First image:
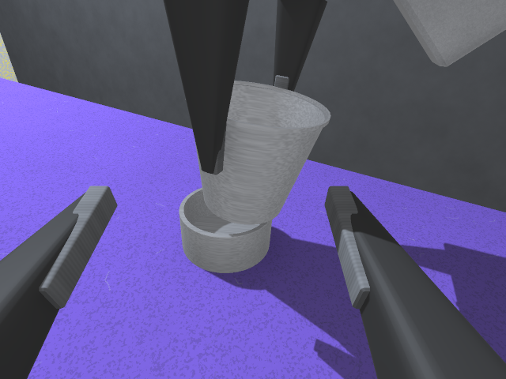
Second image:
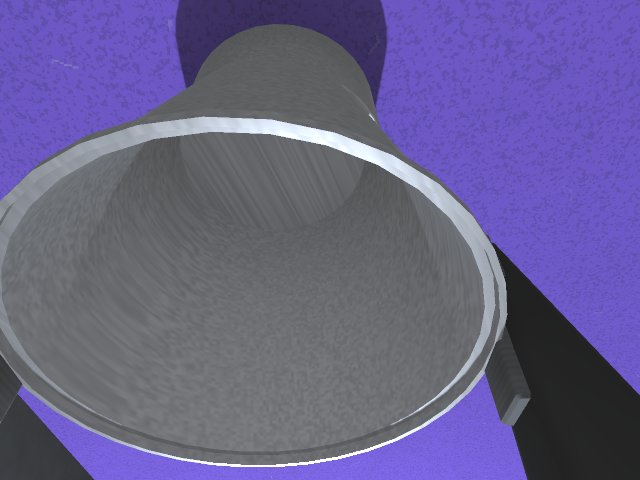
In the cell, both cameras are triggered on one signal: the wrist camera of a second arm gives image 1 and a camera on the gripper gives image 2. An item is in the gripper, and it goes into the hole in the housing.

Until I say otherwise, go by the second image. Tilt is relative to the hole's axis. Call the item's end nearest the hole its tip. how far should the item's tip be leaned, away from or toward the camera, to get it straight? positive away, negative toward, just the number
-6°
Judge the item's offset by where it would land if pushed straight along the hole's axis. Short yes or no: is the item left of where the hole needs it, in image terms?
Yes
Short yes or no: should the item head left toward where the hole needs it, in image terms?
No
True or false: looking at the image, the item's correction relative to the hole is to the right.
True
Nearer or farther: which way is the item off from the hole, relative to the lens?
Nearer
